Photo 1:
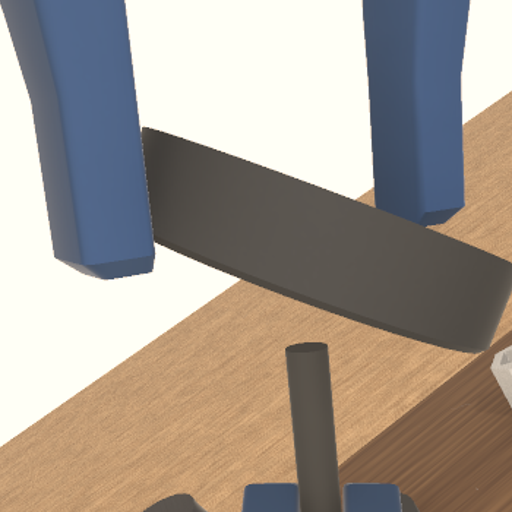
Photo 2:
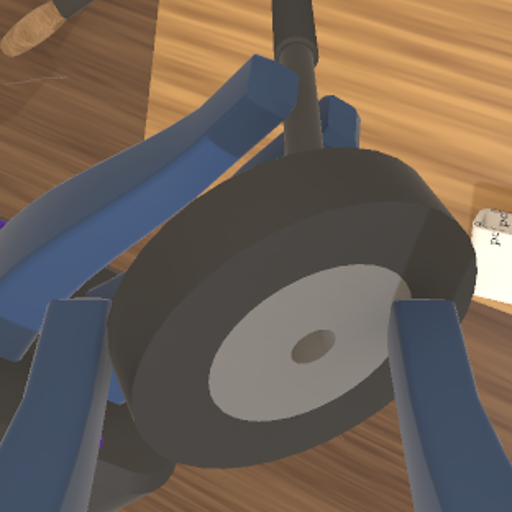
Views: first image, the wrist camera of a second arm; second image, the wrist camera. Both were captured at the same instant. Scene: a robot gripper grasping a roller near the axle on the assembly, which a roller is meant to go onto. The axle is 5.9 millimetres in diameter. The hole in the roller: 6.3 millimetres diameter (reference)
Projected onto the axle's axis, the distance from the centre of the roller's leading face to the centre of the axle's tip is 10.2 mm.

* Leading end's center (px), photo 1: (302, 283)
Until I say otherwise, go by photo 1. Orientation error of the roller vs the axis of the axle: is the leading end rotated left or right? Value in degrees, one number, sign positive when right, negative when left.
-25.1
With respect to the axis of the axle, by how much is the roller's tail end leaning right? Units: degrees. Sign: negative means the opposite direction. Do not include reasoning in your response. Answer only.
25.1
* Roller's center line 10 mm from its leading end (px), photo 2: (310, 340)
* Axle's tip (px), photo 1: (306, 347)
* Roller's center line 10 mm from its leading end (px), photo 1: (330, 207)
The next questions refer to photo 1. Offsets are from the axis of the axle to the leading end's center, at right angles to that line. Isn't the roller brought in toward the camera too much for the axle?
Yes
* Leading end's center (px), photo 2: (277, 285)
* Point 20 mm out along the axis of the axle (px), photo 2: (316, 290)
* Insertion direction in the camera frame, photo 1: [0.08, 0.97, 0.24]
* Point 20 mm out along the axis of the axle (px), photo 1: (293, 199)
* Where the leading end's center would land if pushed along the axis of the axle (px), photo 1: (309, 362)
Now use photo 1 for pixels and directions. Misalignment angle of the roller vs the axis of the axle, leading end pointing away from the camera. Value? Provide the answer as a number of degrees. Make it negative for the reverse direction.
-4.7
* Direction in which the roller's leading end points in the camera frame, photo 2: [-0.40, -0.61, 0.68]
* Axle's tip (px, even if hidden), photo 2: (308, 198)
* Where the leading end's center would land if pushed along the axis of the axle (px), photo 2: (276, 240)
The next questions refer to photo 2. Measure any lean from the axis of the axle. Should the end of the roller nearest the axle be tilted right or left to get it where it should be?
right
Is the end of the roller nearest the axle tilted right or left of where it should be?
left
